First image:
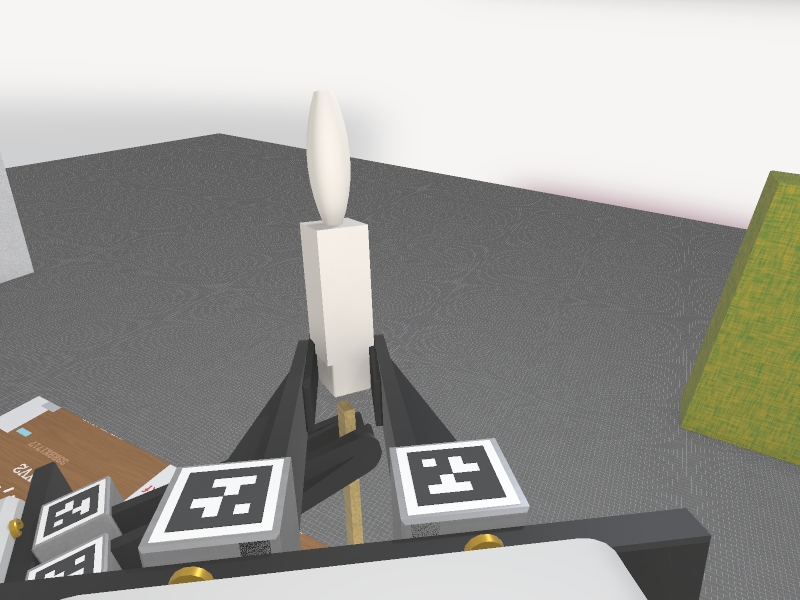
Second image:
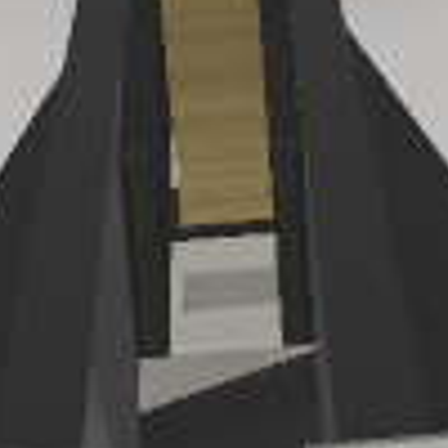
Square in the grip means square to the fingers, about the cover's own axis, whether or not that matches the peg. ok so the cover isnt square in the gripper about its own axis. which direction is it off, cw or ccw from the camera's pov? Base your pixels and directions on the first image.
ccw
